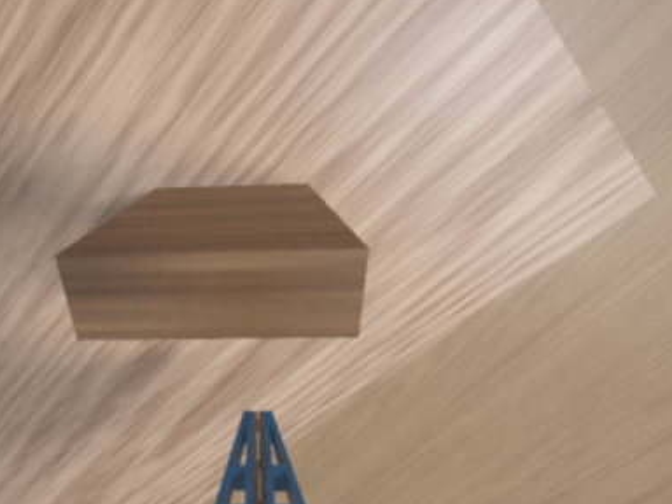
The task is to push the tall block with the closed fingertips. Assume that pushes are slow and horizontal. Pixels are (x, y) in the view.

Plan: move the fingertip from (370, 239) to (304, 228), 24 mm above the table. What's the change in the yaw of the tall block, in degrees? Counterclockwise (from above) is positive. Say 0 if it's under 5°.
0
